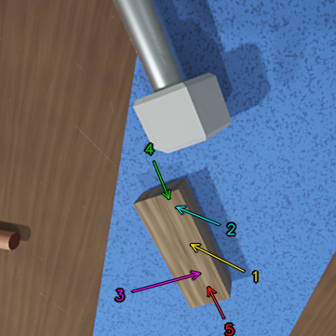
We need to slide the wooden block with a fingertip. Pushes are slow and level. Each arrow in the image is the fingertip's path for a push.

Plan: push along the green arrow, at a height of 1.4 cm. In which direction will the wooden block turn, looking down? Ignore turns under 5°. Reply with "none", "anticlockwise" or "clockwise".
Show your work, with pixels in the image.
The push goes from (153, 161) to (168, 198).
In the image, it goes mostly down.
The center of mass is at (188, 247).
The push's line passes through the center of mass.
Pushing down, through the center of mass, slides it with almost no turn.
Answer: none
